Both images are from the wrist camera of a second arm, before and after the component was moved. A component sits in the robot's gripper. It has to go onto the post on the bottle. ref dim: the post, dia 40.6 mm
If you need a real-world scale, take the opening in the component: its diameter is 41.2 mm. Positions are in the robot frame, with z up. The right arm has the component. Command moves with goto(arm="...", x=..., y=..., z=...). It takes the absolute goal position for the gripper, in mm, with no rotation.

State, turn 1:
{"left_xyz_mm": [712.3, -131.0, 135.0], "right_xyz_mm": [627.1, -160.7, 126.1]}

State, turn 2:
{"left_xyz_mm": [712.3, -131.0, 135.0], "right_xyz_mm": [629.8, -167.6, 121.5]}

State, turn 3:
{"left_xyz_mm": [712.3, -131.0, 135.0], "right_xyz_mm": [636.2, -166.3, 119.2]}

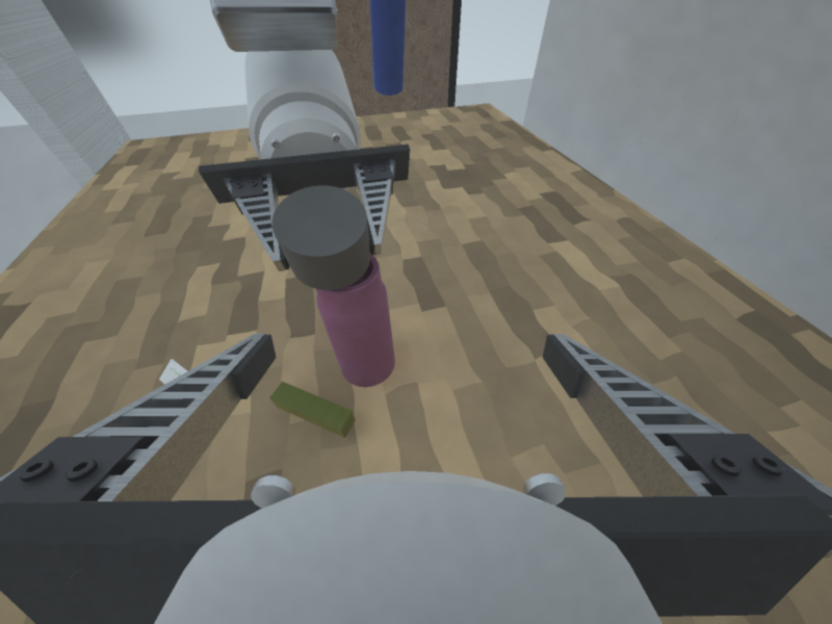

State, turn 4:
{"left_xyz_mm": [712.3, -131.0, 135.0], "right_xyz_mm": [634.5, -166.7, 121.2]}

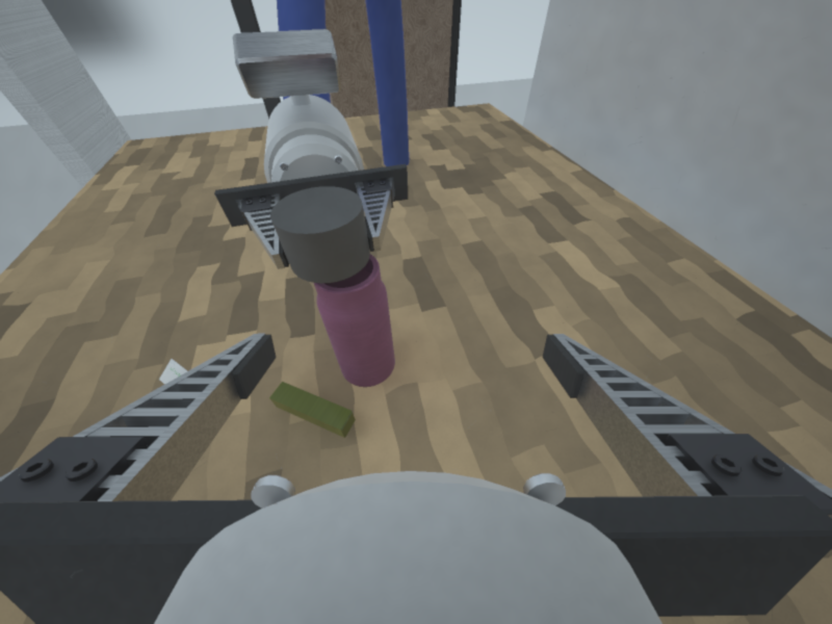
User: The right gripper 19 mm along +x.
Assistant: goto(arm="right", x=653.5, y=-166.7, z=121.2)
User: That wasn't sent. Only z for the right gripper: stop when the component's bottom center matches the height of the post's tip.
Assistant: goto(arm="right", x=634.5, y=-166.7, z=111.1)
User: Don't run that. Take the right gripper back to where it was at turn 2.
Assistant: goto(arm="right", x=629.8, y=-167.6, z=121.5)
